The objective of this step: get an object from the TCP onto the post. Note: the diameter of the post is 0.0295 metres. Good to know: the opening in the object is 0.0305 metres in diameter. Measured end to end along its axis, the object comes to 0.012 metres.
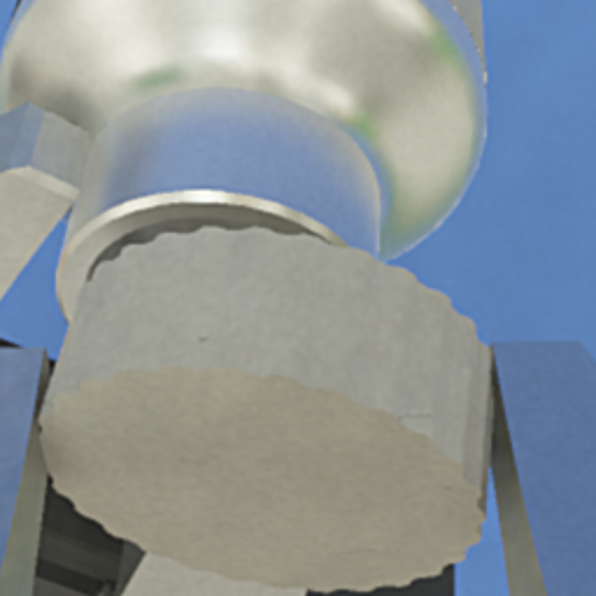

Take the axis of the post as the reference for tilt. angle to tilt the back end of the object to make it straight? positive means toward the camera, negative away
+6°

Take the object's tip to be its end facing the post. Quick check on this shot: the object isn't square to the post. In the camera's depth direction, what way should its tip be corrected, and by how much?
Away from the camera, 6°

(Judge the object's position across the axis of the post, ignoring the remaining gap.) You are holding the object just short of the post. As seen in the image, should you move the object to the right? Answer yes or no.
No

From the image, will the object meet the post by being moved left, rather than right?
Yes

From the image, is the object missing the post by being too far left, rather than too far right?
No

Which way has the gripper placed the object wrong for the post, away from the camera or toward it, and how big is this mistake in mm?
Toward the camera, 6.0 mm.

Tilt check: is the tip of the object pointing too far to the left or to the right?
right

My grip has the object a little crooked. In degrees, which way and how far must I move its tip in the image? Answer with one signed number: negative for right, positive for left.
6°

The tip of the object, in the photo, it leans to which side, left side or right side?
right
